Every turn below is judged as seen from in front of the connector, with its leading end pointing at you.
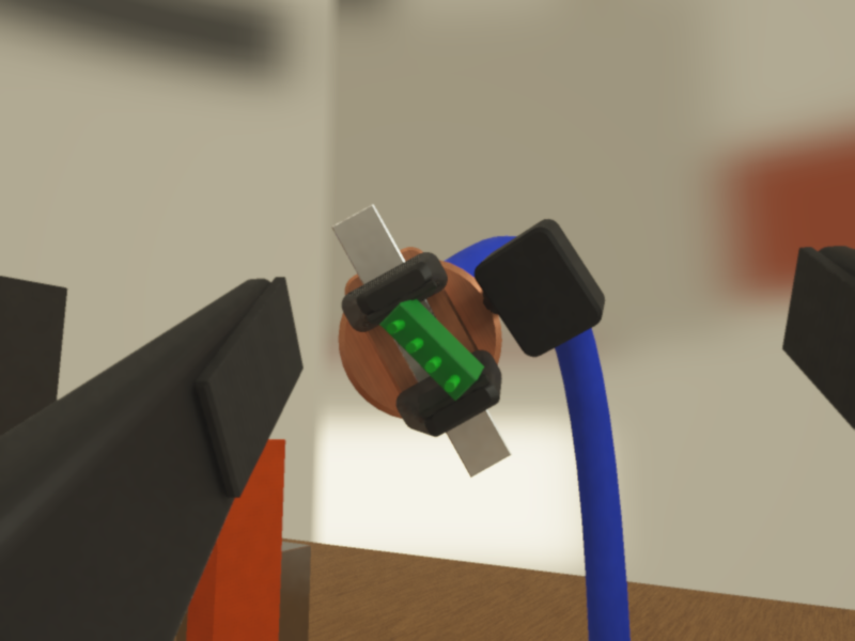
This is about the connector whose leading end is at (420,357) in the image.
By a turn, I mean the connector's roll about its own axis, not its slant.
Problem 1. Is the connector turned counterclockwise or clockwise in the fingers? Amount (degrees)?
Counterclockwise, 16°
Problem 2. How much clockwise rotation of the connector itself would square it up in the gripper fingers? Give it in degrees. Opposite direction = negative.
+16
